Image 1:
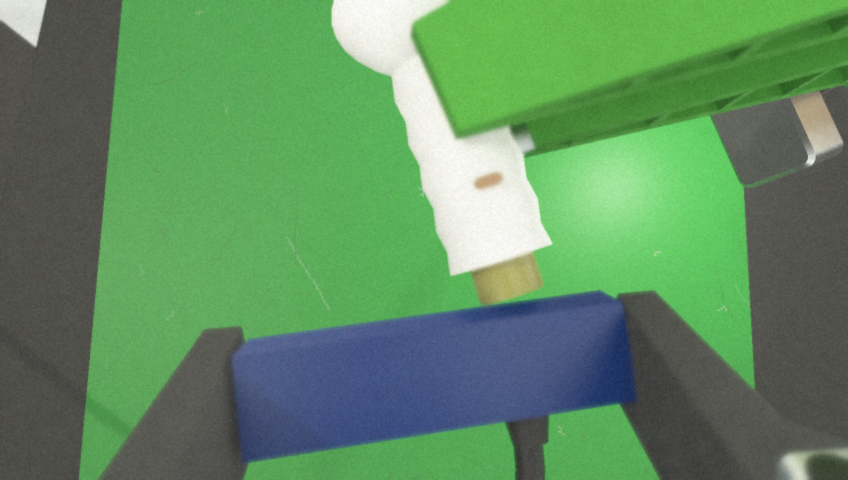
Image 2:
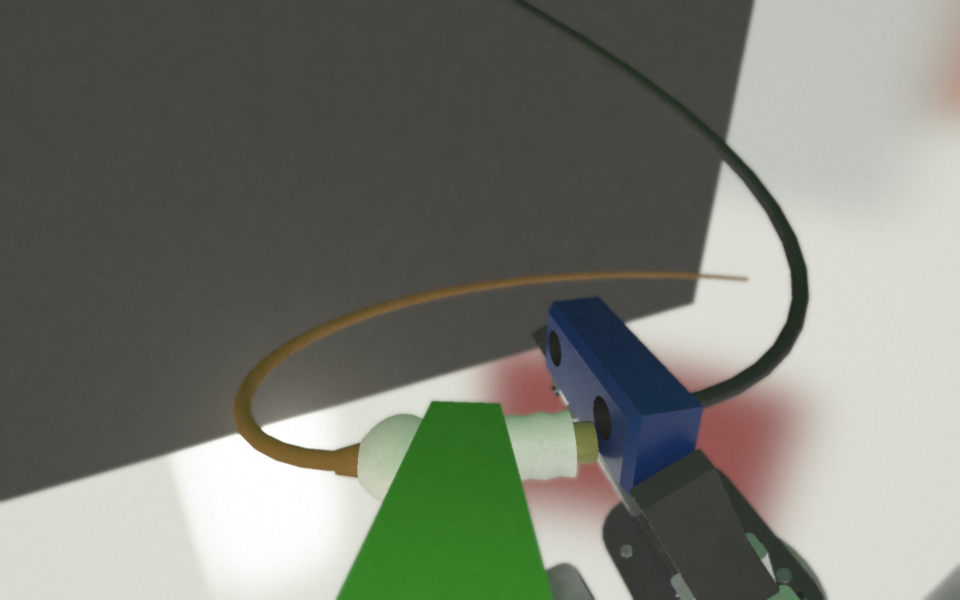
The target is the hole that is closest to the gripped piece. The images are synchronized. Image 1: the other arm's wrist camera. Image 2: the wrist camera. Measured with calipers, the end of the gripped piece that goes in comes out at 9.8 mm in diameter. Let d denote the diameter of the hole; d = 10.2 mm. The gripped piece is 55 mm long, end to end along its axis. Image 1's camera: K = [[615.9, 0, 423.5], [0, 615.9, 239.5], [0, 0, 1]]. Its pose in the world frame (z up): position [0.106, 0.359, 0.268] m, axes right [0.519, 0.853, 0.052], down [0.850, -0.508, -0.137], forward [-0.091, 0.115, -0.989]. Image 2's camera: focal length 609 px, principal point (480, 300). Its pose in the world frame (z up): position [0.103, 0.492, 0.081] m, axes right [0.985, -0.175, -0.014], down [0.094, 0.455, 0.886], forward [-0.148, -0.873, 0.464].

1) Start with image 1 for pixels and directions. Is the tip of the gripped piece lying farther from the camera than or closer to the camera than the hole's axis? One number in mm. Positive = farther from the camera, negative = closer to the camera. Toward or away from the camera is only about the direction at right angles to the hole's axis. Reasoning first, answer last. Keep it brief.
Image 1: tip at (512, 295), hole at (508, 302)
Image 2: tip at (593, 441), hole at (602, 417)
Let g be the gap along the axis, d the offset away from image 1's camera, and s the offset to the right in image 1
s ≈ 0.7 mm
In image 1 it looks 1.0 mm out along the axis: 1.0 g = 1.0
In image 2 it looks 5.1 mm across the axis (down is positive): -0.61 d + 0.79 s = 5.1
Solving: g = 1.0 mm, d = -7.5 mm
So: -7.5

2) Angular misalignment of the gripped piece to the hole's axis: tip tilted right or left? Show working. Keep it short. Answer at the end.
Tip at (512, 295)
30 mm back along its center line: (450, 104)
If it were straight, that would be at (482, 101)
The difference has a component of 31.3 px left
At about 6.6 px/mm, that's 31.3 / 6.6 = 4.7 mm
Its tail end leans asin(4.7 / 30) = 9° that way, so its tip points right
So: Right

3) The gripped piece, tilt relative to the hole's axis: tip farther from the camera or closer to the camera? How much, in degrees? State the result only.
Farther, 5°
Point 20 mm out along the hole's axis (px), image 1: (490, 181)
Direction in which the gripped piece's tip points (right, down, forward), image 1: [0.30, 0.95, -0.05]
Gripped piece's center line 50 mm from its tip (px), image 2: (382, 458)
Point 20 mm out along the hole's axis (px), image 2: (518, 430)
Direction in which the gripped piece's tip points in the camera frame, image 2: [1.00, -0.07, 0.03]
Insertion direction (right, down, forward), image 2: [0.97, -0.10, 0.21]
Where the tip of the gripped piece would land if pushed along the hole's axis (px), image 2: (597, 440)
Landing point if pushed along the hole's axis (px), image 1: (513, 302)
